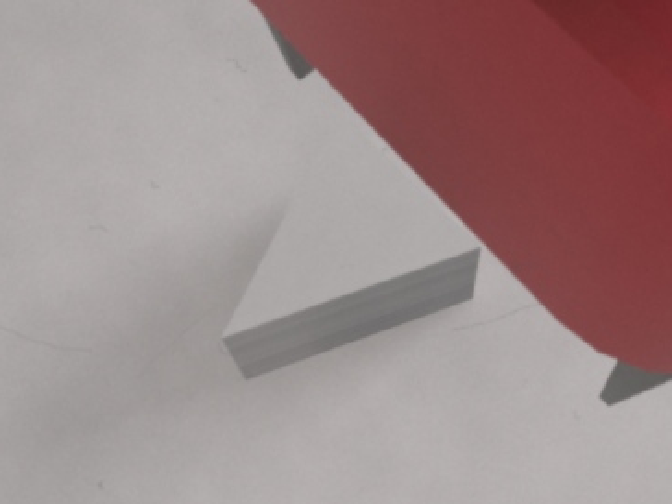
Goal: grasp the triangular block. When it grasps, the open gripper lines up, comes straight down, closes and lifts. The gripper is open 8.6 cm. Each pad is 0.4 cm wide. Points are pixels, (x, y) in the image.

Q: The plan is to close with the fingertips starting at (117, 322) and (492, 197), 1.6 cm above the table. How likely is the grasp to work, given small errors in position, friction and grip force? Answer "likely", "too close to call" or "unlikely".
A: too close to call
